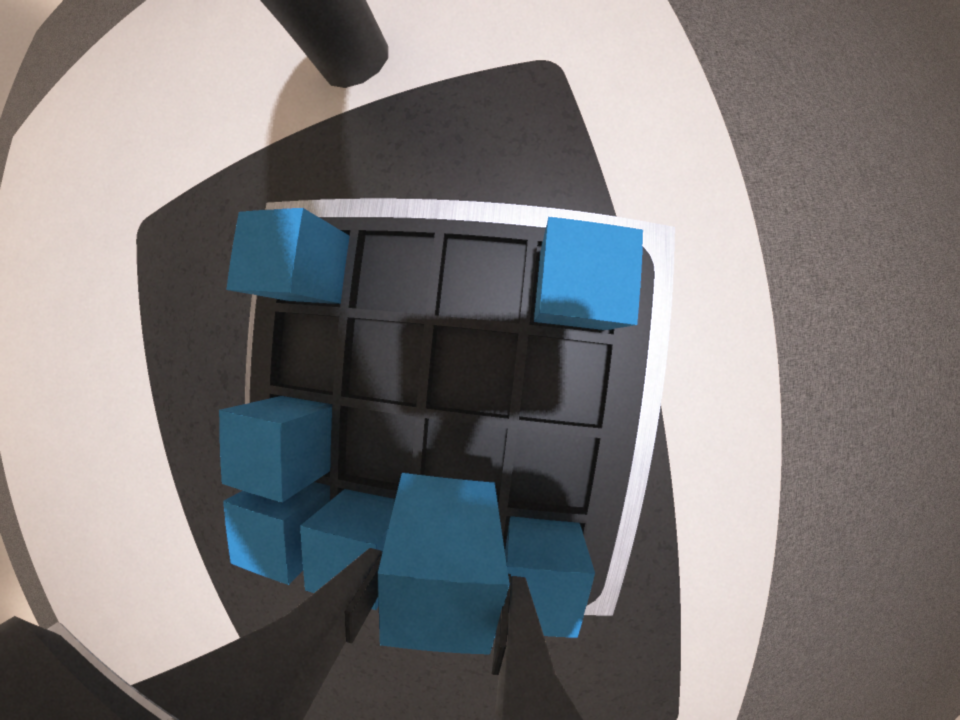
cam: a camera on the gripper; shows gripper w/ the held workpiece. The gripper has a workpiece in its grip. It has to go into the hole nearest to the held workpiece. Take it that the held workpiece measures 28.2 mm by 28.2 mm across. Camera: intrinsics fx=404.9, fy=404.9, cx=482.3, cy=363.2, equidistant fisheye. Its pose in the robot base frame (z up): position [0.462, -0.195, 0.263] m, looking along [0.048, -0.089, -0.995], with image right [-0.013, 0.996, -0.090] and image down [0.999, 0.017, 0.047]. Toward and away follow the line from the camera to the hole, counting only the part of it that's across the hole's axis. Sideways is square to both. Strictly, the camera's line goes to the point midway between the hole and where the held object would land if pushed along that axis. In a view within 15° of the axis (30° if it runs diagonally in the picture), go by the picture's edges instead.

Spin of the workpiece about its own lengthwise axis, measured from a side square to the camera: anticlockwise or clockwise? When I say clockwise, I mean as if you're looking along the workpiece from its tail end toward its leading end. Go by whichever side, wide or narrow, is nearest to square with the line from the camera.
Clockwise
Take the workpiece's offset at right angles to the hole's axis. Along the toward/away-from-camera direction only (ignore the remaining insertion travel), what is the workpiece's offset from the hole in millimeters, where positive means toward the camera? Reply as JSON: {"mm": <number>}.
{"mm": -8.7}
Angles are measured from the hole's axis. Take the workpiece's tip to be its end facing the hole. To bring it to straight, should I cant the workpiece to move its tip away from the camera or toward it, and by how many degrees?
Tip away from the camera, 8°
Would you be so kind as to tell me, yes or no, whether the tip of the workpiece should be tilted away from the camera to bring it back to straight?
Yes
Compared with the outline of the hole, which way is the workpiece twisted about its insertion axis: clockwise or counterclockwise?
It's twisted clockwise.
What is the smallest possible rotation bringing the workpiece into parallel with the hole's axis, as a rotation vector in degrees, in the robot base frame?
[8, -12, 0]
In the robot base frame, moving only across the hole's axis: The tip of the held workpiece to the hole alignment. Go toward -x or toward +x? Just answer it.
-x
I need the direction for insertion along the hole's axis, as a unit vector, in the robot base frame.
[0.00, 0.00, -1.00]
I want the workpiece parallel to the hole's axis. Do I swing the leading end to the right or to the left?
Right
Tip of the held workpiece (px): (443, 514)
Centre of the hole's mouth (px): (461, 463)
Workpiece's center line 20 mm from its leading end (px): (441, 556)
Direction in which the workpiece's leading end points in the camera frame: [-0.05, -0.26, 0.96]
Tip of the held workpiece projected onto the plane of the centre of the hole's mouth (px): (457, 484)
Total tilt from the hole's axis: 15°
